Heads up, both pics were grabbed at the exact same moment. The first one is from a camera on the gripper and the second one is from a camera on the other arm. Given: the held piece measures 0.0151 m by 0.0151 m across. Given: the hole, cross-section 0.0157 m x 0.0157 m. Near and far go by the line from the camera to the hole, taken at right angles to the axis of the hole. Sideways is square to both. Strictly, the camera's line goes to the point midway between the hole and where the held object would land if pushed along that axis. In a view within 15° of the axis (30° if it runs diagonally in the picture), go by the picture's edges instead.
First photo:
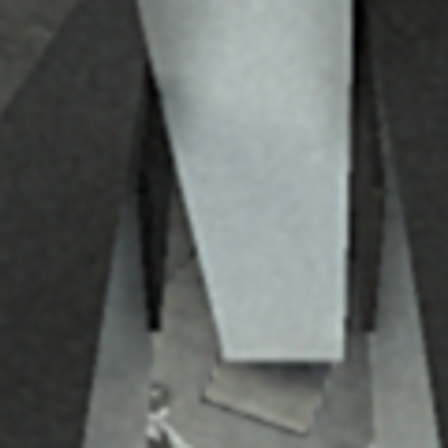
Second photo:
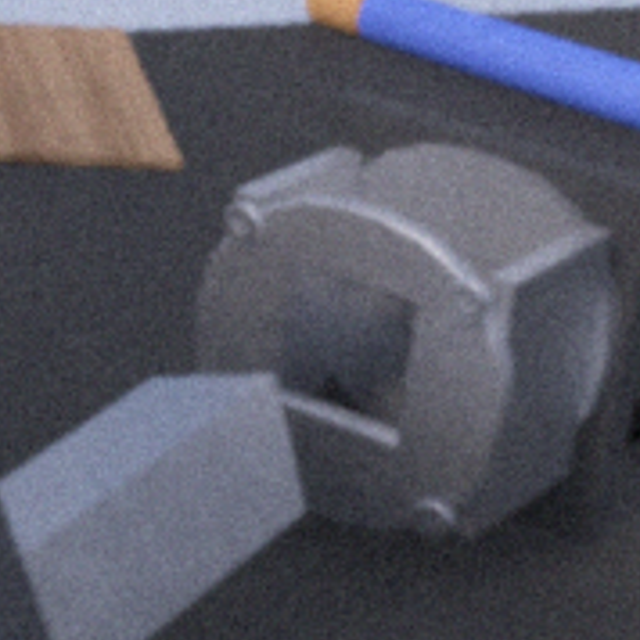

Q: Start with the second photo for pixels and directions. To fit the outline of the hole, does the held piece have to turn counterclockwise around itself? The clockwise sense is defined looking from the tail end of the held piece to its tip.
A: no
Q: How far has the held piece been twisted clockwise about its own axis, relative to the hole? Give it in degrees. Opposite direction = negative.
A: -20
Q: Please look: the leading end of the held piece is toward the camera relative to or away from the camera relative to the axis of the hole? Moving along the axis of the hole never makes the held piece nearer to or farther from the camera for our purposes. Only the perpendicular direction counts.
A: away
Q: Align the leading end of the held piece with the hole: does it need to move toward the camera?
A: yes
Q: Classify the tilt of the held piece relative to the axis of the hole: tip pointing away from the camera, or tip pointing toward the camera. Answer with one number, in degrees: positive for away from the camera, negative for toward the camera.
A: 0
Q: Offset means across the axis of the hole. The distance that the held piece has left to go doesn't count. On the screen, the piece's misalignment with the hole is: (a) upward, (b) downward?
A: (b) downward
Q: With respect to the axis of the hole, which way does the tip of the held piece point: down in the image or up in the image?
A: up
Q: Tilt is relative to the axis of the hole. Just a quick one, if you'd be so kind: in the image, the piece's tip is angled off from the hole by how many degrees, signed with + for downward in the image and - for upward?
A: -5°
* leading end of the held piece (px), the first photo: (284,305)
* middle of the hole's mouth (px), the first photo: (272,366)
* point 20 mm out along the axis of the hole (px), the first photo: (271,335)
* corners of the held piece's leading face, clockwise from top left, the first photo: (227,253), (340,251), (343,359), (226,361)
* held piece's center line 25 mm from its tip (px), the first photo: (277,234)
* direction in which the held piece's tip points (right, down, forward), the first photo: [0.05, 0.56, 0.83]
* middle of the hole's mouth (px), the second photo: (341,351)
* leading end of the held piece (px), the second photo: (228,443)
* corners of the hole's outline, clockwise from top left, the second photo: (290,264), (414,308), (393,439), (272,393)
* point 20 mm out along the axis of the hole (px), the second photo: (240,405)
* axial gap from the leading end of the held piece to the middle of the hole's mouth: 21.1 mm
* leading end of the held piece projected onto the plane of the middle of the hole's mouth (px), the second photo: (334,385)
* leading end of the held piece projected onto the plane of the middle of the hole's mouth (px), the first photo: (284,341)
